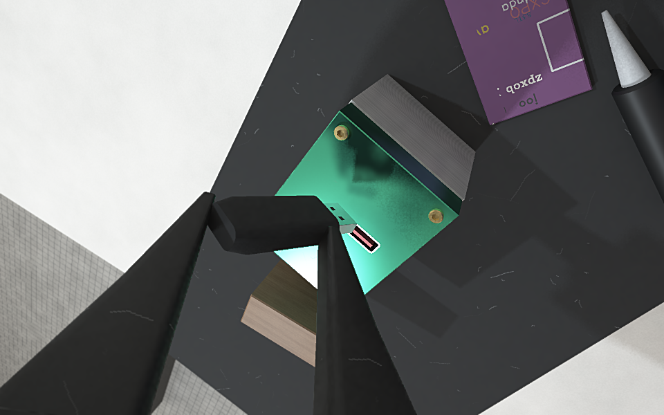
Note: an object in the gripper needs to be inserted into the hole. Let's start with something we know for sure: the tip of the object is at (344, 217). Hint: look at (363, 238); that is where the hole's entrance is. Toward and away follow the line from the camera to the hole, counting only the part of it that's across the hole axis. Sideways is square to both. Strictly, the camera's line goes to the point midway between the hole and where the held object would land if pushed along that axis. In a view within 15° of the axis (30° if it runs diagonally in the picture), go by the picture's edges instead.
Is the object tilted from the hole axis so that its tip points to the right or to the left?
right

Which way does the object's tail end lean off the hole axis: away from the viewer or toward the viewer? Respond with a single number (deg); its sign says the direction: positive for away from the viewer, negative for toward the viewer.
-6

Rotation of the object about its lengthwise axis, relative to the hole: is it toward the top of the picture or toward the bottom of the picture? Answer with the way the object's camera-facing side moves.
up

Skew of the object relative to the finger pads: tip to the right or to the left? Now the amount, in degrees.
right, 54°

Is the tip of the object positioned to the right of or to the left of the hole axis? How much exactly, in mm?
left, 10.1 mm

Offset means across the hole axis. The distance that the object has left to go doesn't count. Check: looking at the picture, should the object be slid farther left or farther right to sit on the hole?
Farther right

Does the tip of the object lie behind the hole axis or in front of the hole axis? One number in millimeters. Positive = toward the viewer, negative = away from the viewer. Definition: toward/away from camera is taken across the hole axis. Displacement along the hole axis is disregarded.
11.1

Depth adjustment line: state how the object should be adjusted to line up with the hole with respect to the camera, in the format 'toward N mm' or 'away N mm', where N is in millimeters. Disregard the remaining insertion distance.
away 11.1 mm

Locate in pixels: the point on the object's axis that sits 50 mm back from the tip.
(225, 226)

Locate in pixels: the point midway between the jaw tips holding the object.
(269, 221)

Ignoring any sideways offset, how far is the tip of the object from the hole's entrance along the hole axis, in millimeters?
11.4 mm

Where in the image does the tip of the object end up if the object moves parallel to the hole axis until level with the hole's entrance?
(354, 204)

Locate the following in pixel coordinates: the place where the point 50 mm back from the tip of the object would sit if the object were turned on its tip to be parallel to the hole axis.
(283, 302)

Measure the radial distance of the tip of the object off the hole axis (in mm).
15.0 mm
